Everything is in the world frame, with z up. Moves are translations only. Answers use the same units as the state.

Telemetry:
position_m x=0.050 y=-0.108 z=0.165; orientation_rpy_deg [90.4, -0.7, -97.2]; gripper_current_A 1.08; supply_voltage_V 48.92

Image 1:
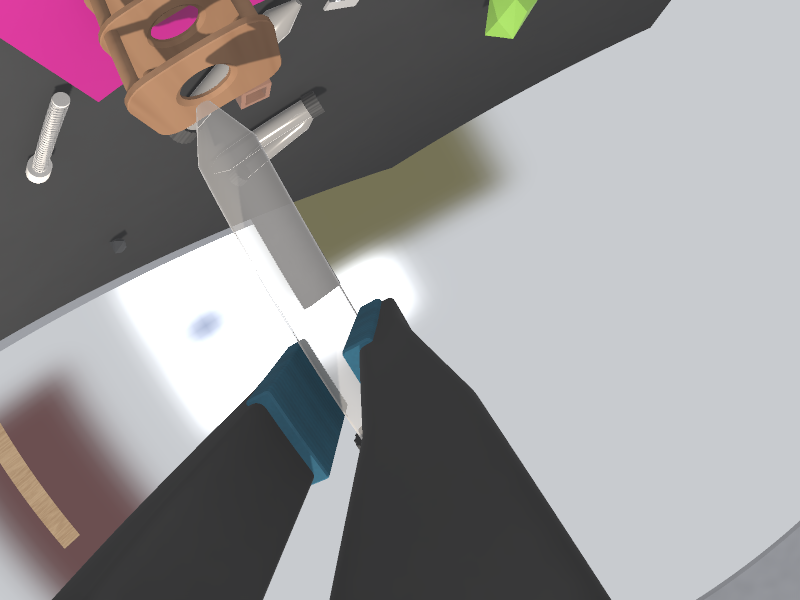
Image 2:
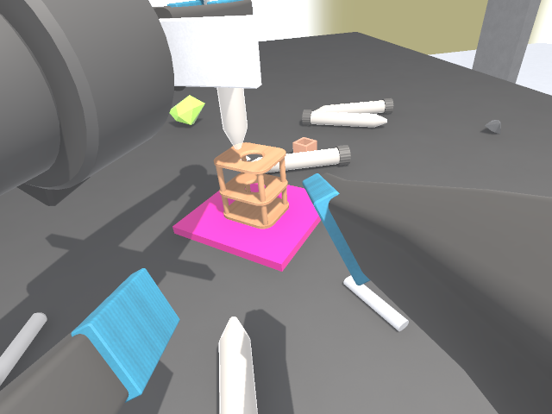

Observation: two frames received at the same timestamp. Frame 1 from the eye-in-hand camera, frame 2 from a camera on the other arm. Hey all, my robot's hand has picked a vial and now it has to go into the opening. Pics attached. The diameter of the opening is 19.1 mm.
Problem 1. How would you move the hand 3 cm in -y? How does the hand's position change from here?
x=0.000 y=-0.030 z=0.000
